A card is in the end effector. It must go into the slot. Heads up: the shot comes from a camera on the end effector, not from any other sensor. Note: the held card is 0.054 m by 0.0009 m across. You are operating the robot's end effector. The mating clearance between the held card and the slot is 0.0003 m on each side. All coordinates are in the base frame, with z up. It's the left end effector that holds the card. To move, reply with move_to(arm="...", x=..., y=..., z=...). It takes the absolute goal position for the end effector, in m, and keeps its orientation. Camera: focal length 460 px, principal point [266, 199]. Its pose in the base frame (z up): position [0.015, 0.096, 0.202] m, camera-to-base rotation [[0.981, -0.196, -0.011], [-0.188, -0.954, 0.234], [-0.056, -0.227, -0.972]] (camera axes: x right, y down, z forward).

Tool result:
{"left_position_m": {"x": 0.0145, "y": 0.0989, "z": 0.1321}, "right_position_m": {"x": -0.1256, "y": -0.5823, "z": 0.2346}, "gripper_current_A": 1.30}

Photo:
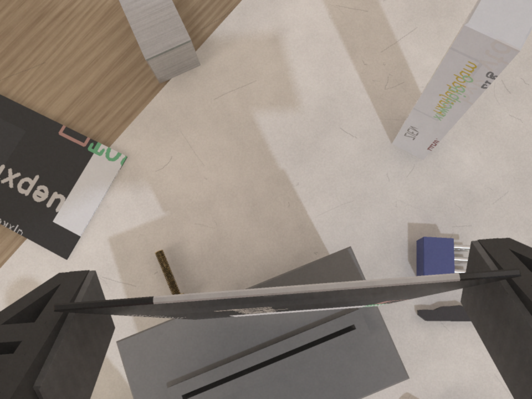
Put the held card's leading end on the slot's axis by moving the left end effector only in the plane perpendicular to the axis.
move_to(arm="left", x=0.0068, y=0.0857, z=0.1321)
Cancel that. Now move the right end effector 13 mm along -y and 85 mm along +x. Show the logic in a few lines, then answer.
Now at {"x": -0.1256, "y": -0.5823, "z": 0.2346}
Move by {"x": 0.0850, "y": -0.0130, "z": 0.0000}
x: -0.1256 + 0.0850 = -0.0406
y: -0.5823 - 0.0130 = -0.5953
z: 0.2346 + 0.0000 = 0.2346
=> move_to(arm="right", x=-0.0406, y=-0.5953, z=0.2346)
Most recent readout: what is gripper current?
1.30 A
